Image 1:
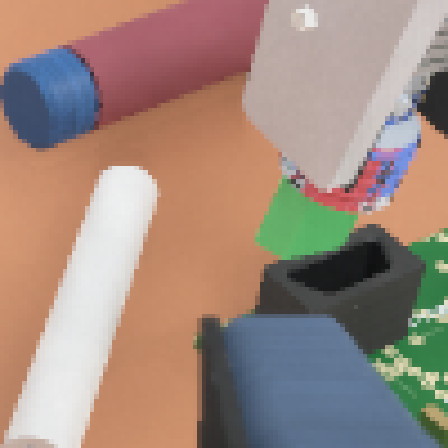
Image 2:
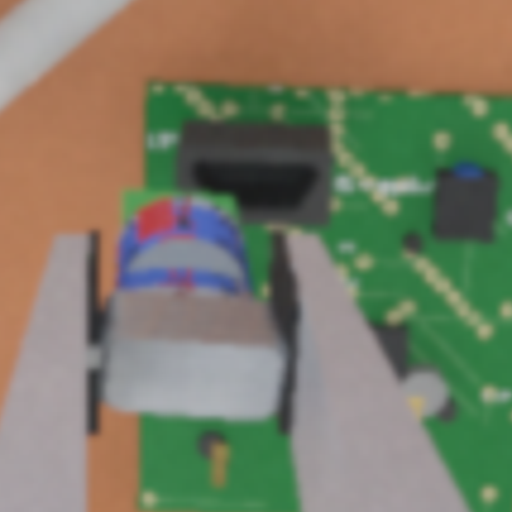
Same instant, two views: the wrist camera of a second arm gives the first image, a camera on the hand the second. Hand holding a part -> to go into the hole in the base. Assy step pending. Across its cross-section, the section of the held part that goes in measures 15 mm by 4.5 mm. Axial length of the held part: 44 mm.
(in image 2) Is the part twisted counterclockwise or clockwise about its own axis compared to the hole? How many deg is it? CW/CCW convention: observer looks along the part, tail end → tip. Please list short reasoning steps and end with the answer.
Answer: Across its tip, its midline runs from [124, 202] to [228, 210]
Matched to the hole, that would run from [123, 206] to [228, 206]
So it's rolled about 5° clockwise
So: clockwise, 5°

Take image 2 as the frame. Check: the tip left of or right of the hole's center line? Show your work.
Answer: Tip at [176, 206], hole at [253, 186]
Gap along the axis ≈ 8.5 mm
Pushed straight in, it lands at [180, 187]
Its miss has a component of 72.7 px left
Scale that way ≈ 7.28 px/mm
Offset = 72.7 / 7.28 = 10.0 mm
So: left

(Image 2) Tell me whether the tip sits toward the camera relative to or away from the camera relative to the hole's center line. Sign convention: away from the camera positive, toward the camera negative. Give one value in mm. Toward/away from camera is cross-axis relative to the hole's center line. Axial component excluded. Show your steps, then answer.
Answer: Image 2: tip at [176, 206], hole at [253, 186]
Image 1: tip at [304, 243], hole at [345, 266]
Let g be the gap along the axis, d the offset away from image 2's camera, and s the offset to the right in image 2
s ≈ -10.0 mm
In image 2 it looks 3.3 mm out along the axis: 0.29 g + 0.95 d + 0.07 s = 3.3
In image 1 it looks 1.7 mm out along the axis: 0.79 g - 0.44 d + 0.43 s = 1.7
Solving: g = 8.5 mm, d = 1.6 mm
So: 1.6

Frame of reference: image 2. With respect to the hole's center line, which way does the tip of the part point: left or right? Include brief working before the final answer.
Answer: Tip at [176, 206]
30 mm back along its center line: [187, 318]
If it were straight, that would be at [159, 286]
The difference has a component of 32.2 px right
At about 8.62 px/mm, that's 32.2 / 8.62 = 3.7 mm
Its tail end leans asin(3.7 / 30) = 7° that way, so its tip points left
So: left

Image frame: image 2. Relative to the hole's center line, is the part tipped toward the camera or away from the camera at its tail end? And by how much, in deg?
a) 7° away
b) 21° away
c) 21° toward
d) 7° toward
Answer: a

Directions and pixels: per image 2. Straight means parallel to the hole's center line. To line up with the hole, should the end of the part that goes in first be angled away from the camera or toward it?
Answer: away

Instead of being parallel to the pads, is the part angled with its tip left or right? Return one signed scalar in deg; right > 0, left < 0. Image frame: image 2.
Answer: 0

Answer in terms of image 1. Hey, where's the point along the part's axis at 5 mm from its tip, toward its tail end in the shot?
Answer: [317, 216]

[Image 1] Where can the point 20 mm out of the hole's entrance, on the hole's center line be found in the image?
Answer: [372, 151]

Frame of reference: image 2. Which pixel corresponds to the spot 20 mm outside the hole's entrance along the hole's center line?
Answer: [250, 233]

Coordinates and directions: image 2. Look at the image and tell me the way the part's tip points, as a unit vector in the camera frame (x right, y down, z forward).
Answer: [0.00, -0.43, 0.90]

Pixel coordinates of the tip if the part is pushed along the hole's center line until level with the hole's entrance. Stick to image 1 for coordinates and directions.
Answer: [293, 291]
